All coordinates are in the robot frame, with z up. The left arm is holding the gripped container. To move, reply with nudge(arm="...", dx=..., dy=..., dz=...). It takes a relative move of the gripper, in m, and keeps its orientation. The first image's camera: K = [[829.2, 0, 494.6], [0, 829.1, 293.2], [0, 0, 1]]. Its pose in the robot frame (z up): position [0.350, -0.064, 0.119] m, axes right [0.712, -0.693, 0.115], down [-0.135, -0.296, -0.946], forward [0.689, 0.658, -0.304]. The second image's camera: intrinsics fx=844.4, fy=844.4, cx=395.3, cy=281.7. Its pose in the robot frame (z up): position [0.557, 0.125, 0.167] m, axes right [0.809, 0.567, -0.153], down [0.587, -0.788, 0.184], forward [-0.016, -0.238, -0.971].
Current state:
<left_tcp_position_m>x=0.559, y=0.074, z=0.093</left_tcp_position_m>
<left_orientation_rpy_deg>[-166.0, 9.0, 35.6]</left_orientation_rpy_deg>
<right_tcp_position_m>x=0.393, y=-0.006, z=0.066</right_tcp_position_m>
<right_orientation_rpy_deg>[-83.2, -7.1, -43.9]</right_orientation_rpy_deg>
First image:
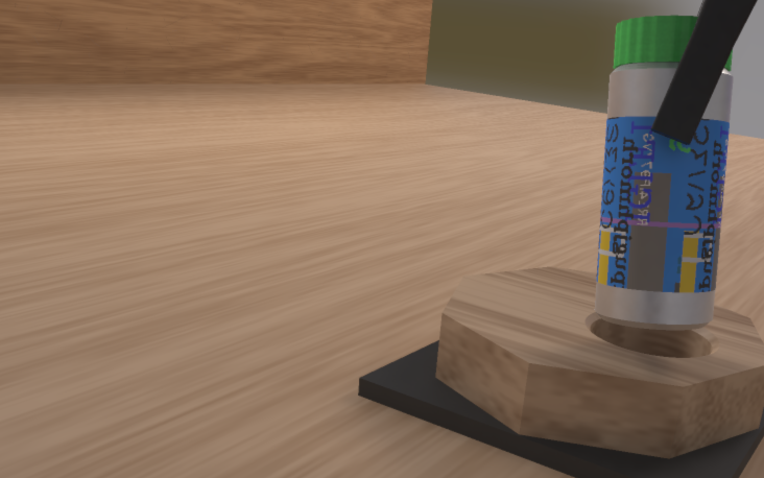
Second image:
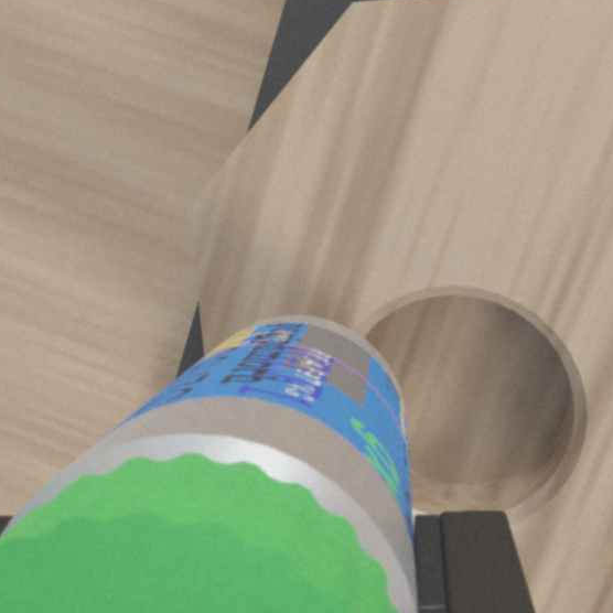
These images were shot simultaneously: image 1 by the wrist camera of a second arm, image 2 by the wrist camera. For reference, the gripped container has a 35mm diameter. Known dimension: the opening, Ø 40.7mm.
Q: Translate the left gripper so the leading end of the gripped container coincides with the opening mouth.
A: nudge(arm="left", dx=0.021, dy=0.013, dz=-0.012)

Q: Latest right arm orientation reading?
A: [-83.2, -7.1, -43.9]
